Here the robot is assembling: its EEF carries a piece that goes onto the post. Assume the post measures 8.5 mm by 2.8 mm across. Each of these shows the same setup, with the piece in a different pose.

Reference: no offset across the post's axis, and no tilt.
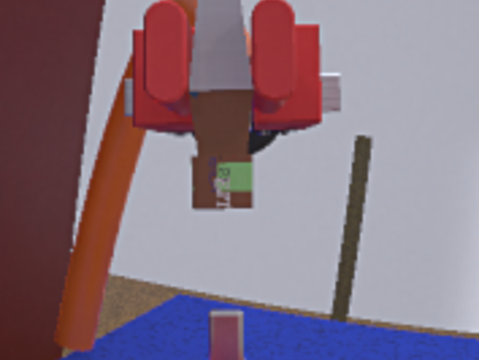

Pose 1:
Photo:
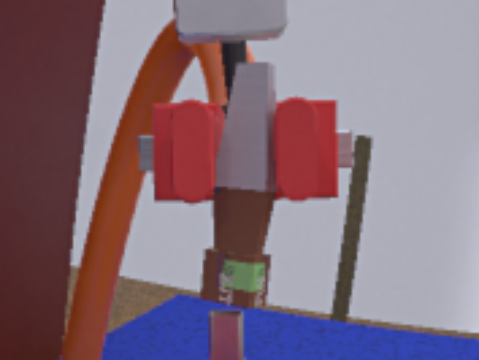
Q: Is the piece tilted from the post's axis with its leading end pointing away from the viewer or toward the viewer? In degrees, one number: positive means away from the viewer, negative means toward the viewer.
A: -3
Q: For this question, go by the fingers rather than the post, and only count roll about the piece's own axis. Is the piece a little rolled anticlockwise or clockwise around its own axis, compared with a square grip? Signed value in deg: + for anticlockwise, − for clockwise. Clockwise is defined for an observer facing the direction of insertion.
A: -29
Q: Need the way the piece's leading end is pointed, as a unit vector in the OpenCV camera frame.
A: [-0.10, 0.99, -0.10]

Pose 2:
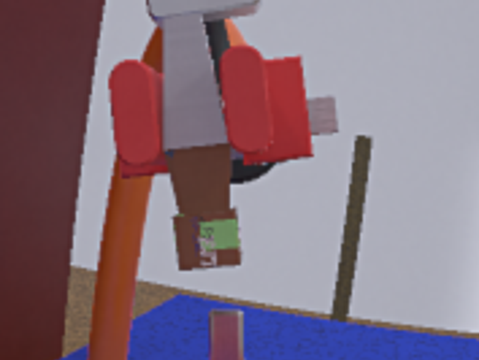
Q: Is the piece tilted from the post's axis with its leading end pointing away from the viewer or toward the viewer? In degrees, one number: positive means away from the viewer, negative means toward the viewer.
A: 0
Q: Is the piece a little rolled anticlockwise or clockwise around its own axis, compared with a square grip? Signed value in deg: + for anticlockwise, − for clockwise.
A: 0
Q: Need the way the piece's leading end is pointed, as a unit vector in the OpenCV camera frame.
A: [0.11, 0.99, -0.05]

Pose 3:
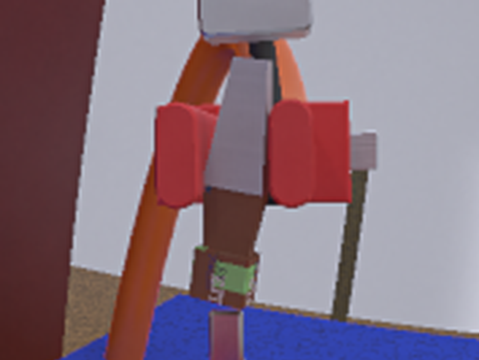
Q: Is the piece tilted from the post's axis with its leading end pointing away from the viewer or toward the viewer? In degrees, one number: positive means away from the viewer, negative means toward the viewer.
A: 7
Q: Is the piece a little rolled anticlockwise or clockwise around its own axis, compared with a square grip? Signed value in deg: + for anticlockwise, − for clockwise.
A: -14
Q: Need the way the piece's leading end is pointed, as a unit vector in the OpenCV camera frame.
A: [-0.13, 0.99, 0.07]

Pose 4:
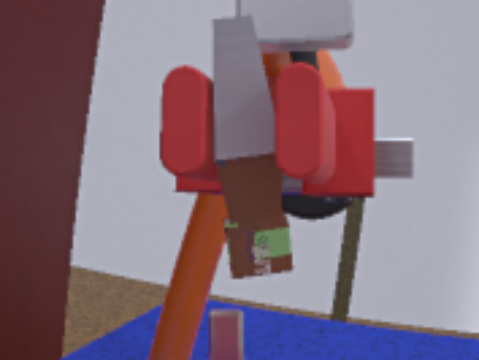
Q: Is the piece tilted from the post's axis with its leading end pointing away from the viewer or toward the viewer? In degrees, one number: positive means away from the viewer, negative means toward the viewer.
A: 10
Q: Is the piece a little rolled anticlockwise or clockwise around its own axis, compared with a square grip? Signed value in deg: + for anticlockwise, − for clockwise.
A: 17
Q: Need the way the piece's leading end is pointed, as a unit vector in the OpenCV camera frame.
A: [0.12, 0.99, 0.12]

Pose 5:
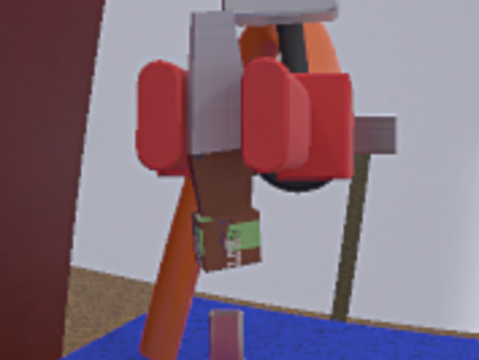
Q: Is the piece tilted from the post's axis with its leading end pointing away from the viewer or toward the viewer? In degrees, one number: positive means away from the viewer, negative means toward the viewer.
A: 13
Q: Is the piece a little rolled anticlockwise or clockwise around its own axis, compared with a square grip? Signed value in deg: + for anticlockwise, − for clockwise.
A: 32
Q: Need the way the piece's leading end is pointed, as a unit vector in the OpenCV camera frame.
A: [0.06, 0.98, 0.18]

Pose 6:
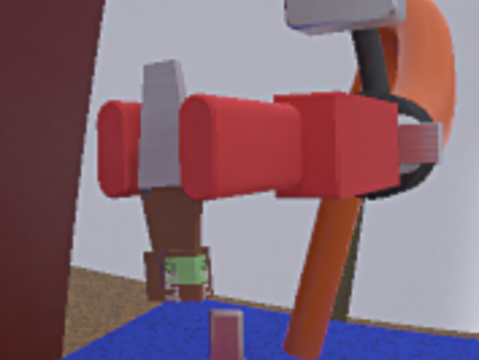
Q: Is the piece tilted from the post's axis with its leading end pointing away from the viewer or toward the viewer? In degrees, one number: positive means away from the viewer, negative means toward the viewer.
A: -5
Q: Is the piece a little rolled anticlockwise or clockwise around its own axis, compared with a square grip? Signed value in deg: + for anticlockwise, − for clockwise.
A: 9
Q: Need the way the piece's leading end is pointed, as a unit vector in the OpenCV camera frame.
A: [0.09, 0.99, -0.13]

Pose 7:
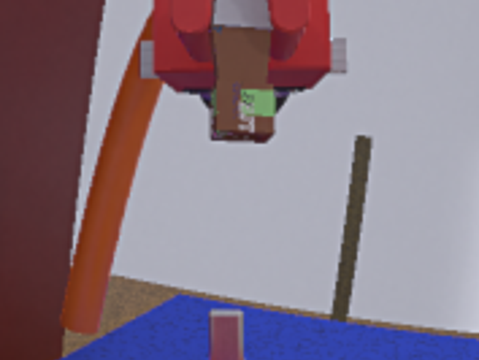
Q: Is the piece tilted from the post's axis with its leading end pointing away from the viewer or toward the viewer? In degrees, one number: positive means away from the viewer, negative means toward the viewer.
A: -15
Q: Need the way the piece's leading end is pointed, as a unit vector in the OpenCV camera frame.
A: [0.01, 0.95, -0.30]
